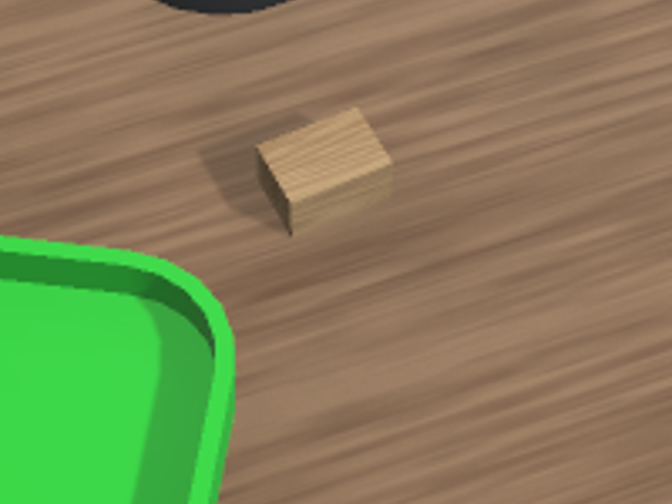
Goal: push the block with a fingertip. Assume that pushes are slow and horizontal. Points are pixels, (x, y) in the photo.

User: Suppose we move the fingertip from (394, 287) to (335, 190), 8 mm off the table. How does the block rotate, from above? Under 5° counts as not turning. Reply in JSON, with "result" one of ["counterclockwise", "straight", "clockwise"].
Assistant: {"result": "straight"}

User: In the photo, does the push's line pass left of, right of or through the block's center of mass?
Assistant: Through it

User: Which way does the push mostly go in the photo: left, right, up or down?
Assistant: up
